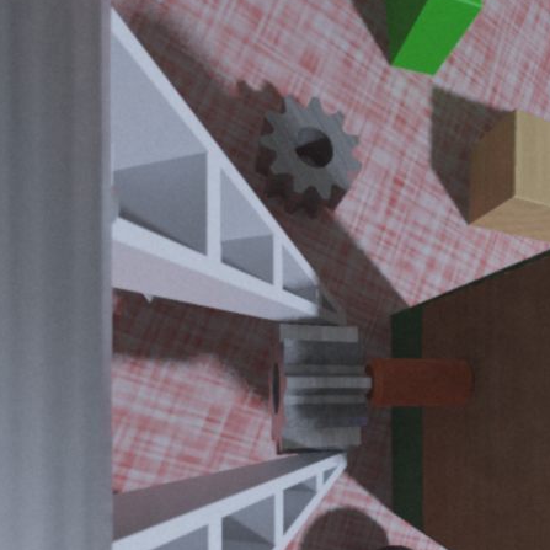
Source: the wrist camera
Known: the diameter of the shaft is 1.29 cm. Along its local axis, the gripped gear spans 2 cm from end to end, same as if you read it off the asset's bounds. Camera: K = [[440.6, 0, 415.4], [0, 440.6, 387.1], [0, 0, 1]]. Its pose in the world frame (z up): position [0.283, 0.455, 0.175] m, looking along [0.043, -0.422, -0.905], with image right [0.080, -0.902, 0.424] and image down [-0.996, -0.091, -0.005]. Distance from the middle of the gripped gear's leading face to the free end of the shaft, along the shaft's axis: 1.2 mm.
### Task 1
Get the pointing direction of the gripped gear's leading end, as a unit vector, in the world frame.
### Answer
[0.09, -1.00, 0.00]

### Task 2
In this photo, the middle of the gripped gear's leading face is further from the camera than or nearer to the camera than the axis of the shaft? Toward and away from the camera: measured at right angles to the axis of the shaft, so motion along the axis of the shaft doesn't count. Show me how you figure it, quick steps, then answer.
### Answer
Leading end at (350, 387), shaft at (368, 382)
Gap along the axis ≈ 1.2 mm
Pushed straight on, it lands at (354, 387)
Its miss has a component of 14.4 px further from the camera
Scale that way ≈ 1.13 px/mm
Offset = 14.4 / 1.13 = 12.7 mm
=> Further

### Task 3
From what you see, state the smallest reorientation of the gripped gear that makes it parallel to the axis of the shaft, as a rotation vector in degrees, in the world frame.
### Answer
[0, 0, 0]

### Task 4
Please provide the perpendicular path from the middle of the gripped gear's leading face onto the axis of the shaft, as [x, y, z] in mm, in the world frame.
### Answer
[1.4, 0.1, 12.7]

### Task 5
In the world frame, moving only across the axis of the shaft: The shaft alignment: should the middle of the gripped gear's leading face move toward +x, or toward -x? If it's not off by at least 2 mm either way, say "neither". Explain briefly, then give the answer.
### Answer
Move toward the bottom of the picture ≈ -1.5 mm, along [-1.00, -0.09, -0.01]
Move further from the camera ≈ -12.7 mm, along [0.01, 0.00, -1.00]
x: -1.5 × -1.0 + -12.7 × 0.01 = 1.4 mm
=> neither

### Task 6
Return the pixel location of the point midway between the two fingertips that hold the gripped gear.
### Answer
(332, 389)

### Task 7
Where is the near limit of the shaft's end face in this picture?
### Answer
(374, 382)

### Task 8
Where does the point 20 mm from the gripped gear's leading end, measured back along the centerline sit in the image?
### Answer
(277, 388)

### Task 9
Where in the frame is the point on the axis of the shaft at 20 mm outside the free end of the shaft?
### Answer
(290, 382)

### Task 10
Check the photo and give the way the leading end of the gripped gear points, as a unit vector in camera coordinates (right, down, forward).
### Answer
[0.91, 0.00, 0.42]

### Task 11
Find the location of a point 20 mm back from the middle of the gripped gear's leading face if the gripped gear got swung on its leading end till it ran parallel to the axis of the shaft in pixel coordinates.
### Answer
(277, 388)

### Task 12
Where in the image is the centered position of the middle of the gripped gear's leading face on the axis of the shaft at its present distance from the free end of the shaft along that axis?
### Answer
(364, 382)

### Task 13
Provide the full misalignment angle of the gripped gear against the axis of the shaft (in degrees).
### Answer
0°
